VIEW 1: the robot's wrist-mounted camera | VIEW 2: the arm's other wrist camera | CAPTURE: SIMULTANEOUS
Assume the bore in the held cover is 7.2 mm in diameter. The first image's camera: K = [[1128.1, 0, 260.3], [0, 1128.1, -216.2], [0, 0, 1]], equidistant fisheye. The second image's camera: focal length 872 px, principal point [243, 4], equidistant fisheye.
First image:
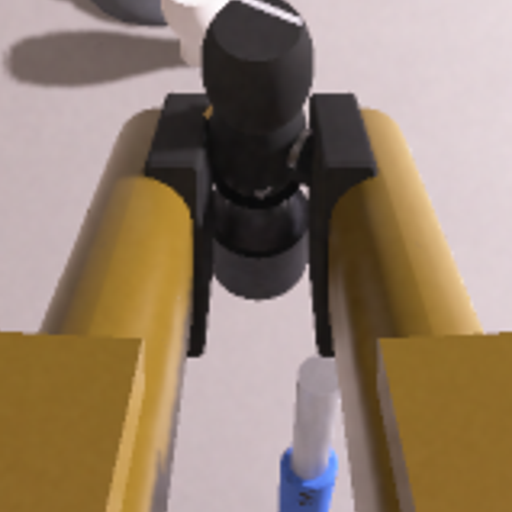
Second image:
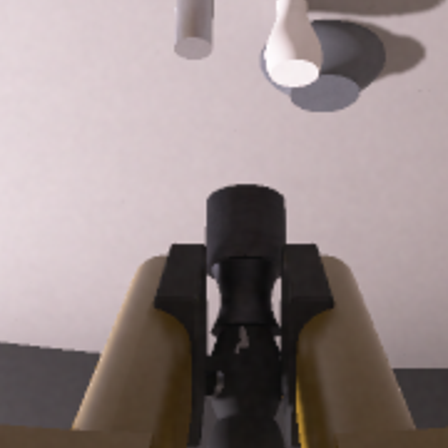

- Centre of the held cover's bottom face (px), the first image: [258, 258]
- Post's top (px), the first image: [320, 375]
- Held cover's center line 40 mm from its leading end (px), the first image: [257, 80]
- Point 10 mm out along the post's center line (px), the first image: [323, 349]
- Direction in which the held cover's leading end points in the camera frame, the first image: [0.00, 0.79, 0.62]
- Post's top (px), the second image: [193, 48]
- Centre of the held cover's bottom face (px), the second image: [245, 200]
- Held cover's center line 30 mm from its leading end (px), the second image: [246, 380]
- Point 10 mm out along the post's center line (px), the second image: [191, 98]
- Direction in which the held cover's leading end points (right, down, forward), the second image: [0.00, -0.79, 0.62]
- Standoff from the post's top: 25.4 mm
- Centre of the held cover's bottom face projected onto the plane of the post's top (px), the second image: [245, 71]
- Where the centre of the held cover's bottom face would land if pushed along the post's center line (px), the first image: [258, 334]
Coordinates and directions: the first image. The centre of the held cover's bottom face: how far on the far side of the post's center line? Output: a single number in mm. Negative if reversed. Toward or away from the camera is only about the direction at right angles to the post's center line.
6.3
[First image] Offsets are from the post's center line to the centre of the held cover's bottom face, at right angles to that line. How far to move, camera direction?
6.3 mm toward the camera.
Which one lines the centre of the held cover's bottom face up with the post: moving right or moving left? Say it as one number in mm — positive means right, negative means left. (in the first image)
9.4
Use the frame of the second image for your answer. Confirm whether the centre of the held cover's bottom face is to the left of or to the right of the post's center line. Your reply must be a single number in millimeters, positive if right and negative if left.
9.3
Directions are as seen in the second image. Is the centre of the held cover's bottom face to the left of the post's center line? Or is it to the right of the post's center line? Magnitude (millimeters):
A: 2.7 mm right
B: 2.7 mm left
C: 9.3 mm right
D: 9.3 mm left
C
